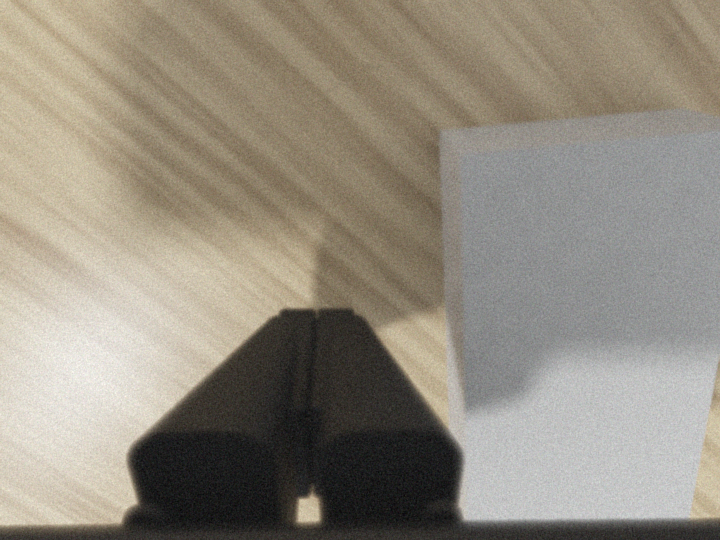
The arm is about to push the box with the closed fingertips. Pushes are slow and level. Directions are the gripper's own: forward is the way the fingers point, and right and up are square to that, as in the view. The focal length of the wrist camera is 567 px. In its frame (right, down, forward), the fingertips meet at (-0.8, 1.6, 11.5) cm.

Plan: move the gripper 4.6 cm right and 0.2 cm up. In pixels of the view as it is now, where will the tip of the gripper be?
(547, 341)

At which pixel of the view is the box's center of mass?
(569, 336)

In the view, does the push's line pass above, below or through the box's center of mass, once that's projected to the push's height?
Through it

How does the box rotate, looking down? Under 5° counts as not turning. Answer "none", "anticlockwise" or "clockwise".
none

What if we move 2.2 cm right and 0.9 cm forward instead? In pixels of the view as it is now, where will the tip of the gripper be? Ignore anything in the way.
(421, 323)

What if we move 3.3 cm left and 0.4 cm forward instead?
(158, 338)

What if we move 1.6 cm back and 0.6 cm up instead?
(312, 380)
